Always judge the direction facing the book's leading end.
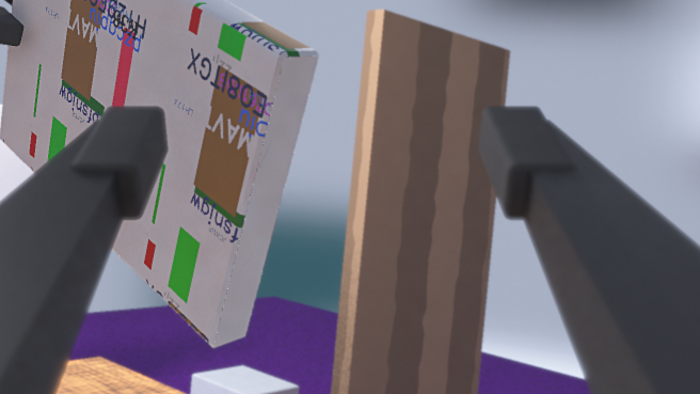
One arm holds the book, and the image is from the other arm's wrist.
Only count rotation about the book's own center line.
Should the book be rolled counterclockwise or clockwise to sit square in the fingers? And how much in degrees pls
Clockwise, 7°

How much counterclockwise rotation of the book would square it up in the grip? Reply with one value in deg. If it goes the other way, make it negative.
-7
